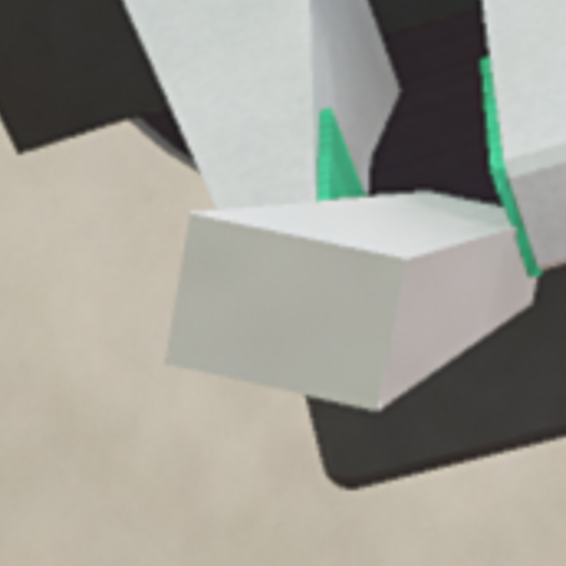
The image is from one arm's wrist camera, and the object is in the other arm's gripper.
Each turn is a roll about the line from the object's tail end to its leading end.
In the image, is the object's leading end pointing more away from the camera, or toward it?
Toward
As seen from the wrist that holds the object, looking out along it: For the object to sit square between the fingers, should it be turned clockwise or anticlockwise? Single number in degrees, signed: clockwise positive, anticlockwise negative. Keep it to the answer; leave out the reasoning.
28
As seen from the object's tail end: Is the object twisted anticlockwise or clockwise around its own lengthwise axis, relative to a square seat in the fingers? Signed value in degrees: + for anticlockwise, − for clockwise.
28
